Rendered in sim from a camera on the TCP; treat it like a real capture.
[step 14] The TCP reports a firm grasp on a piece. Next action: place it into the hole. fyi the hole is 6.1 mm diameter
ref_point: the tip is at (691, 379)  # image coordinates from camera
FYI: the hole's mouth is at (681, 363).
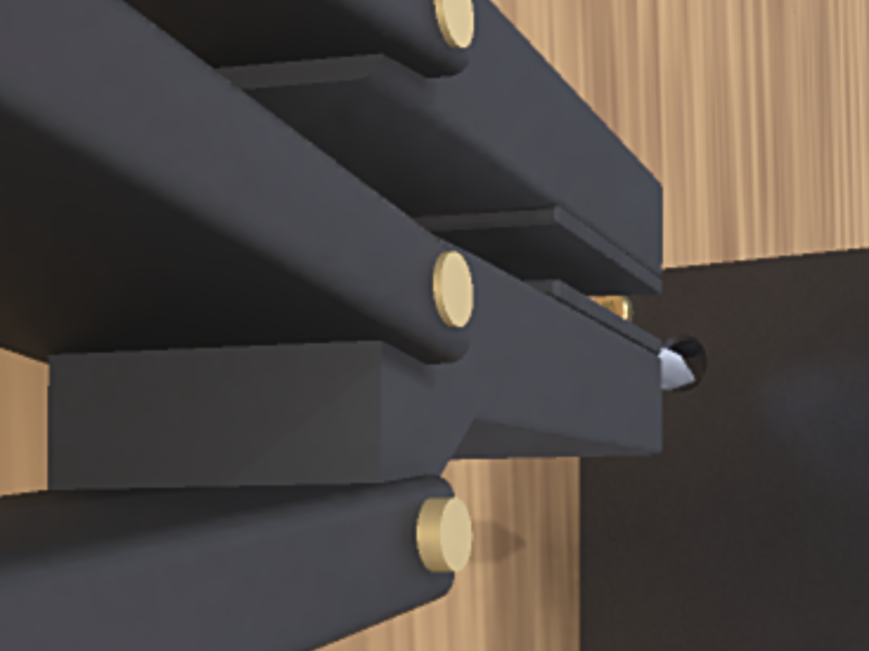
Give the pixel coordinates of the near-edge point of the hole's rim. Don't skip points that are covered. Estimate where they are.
(701, 369)
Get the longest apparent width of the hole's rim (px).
48 px
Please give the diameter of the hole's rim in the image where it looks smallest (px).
42 px
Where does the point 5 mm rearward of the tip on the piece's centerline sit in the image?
(674, 372)
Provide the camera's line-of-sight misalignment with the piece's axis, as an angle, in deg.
26.0°
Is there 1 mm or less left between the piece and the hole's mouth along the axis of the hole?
no
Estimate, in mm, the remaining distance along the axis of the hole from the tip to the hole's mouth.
10.4 mm
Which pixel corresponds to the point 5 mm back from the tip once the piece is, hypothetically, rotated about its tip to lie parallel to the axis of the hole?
(672, 373)
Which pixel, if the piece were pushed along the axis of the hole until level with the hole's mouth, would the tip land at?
(729, 390)
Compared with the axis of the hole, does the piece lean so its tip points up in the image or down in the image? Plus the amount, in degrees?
down, 1.3°
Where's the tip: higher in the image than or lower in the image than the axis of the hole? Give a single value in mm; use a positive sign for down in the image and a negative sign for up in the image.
1.5
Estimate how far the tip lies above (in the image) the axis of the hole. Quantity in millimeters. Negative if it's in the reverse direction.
-1.5
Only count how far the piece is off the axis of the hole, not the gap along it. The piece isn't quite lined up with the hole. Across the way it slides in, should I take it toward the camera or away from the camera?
away
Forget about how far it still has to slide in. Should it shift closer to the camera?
No
